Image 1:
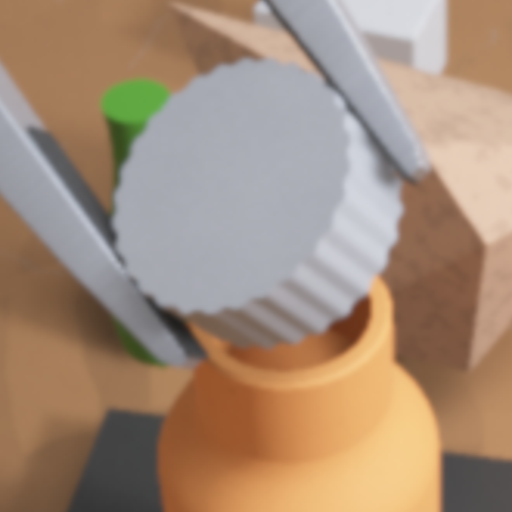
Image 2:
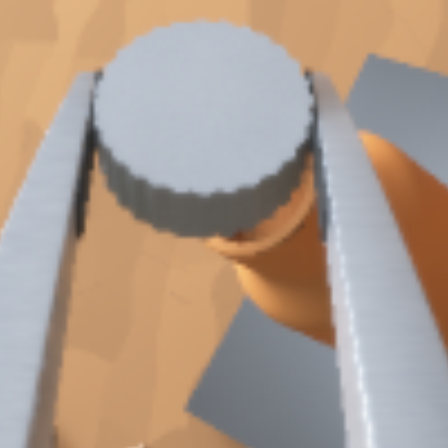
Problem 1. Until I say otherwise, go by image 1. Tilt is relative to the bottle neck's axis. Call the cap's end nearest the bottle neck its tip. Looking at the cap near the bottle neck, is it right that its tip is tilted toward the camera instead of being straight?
No

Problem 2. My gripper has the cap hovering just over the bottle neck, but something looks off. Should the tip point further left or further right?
Further left.

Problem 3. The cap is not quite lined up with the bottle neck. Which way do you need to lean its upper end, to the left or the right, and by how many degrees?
To the right, 28°

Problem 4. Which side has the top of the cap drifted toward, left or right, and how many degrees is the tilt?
Left, 28°
